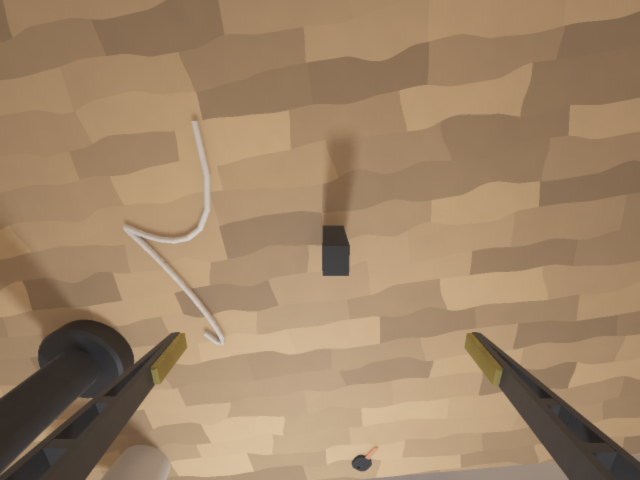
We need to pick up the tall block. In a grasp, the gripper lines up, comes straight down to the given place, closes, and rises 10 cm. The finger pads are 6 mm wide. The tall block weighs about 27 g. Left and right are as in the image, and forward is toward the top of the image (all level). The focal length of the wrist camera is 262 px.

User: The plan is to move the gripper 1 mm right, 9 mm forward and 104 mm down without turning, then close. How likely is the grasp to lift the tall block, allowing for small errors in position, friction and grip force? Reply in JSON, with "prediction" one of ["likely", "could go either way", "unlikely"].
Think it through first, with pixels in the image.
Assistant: Open fingertips: (258, 235) and (394, 235)
Their height above the table: 62 mm
Way in: clear.
Between the pads: nothing. They close 4 mm to the side of it.
Answer: {"prediction": "unlikely"}
